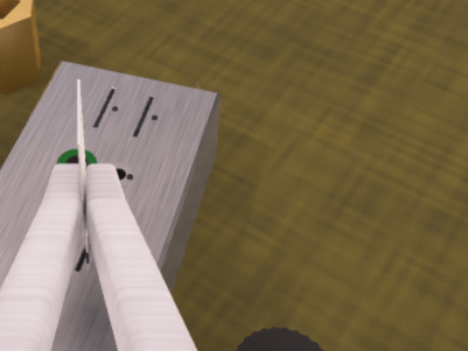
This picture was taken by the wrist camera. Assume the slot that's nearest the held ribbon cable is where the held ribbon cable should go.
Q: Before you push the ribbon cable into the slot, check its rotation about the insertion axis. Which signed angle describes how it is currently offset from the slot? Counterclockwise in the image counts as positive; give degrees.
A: +20°

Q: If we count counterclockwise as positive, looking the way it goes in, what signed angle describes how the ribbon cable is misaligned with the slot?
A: 20°

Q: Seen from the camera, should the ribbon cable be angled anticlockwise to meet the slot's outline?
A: No

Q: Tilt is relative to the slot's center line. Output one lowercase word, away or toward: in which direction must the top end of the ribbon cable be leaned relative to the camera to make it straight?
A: away

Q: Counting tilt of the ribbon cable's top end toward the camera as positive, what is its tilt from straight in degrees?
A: 7°
